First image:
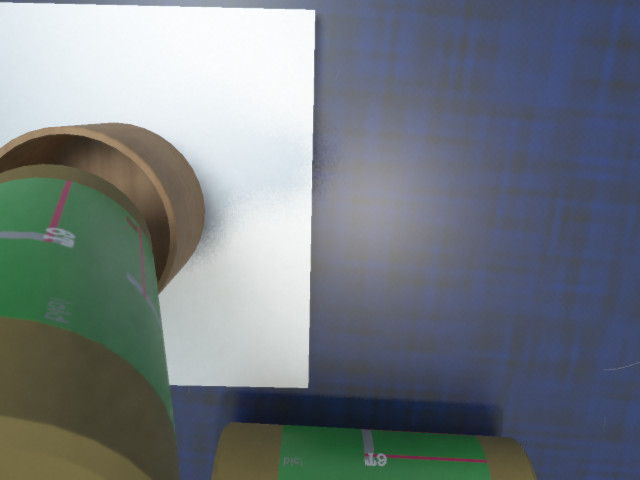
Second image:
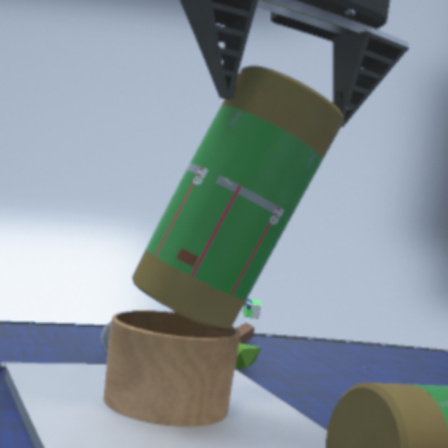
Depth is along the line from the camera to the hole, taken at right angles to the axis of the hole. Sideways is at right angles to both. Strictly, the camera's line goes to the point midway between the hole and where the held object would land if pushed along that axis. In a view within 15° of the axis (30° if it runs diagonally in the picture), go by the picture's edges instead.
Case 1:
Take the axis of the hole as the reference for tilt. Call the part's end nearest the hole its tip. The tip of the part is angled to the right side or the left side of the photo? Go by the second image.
It is angled to the left side.
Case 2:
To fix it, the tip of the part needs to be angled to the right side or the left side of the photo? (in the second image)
It needs to be angled to the right side.
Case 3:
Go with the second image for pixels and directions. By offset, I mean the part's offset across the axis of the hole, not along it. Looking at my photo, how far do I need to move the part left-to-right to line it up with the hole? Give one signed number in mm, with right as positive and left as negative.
-0.6 mm
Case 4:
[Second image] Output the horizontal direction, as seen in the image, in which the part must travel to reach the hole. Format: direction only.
left
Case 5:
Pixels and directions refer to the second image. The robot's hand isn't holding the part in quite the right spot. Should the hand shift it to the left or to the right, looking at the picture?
It should shift it to the left.
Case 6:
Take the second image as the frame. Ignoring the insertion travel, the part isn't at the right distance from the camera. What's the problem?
It's too close to the camera.
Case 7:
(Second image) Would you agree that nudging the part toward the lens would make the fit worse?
Yes
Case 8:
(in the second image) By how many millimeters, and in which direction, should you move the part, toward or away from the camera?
4.5 mm away from the camera
